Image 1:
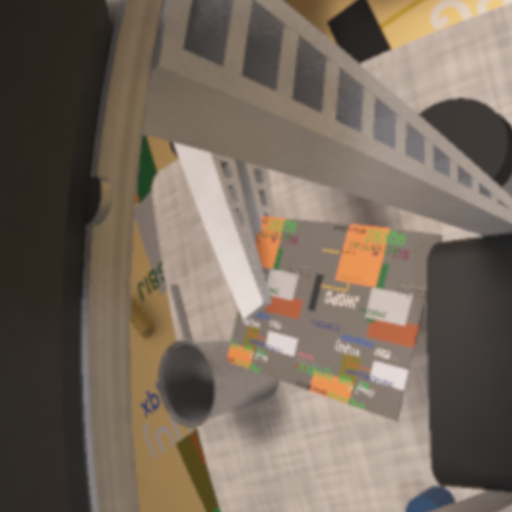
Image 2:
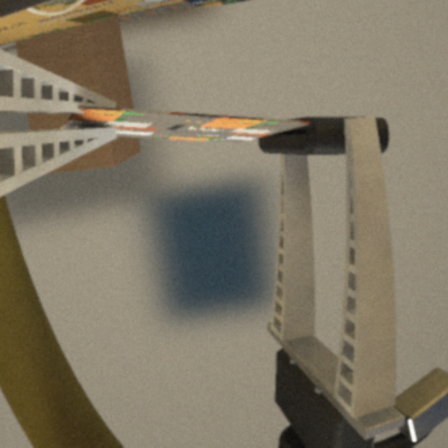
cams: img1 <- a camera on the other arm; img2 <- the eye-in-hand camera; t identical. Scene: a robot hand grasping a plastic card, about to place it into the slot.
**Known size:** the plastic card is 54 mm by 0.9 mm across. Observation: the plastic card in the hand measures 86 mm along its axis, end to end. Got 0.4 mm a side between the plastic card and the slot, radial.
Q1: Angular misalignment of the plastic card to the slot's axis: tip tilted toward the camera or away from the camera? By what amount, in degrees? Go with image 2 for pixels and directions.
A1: Away, 13°

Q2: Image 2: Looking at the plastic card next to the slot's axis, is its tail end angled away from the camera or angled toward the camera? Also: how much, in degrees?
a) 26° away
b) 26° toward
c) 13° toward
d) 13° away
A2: c

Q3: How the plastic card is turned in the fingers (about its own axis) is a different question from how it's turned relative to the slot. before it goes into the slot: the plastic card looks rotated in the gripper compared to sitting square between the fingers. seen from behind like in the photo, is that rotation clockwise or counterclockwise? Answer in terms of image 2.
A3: counterclockwise

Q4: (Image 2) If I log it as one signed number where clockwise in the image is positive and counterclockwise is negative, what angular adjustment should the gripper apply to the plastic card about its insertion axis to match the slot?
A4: 7°

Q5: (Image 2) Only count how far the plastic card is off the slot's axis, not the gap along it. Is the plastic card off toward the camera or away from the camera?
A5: toward the camera

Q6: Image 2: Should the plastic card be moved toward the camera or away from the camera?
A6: away from the camera
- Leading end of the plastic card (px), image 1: (419, 327)
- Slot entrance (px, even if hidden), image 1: (442, 358)
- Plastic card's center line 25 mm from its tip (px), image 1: (357, 313)
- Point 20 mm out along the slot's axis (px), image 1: (386, 360)
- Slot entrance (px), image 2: (280, 133)
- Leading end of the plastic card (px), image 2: (271, 133)
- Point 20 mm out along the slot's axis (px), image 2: (238, 133)
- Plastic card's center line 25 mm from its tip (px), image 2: (219, 130)
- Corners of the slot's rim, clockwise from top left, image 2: (261, 132), (305, 129), (305, 133), (261, 136)
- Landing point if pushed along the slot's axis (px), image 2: (288, 133)
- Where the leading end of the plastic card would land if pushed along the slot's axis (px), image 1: (441, 326)

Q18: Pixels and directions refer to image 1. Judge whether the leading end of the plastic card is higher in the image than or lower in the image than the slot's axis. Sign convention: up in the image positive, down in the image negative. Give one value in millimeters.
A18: 8.9

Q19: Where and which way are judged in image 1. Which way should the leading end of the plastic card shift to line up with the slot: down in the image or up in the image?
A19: Down
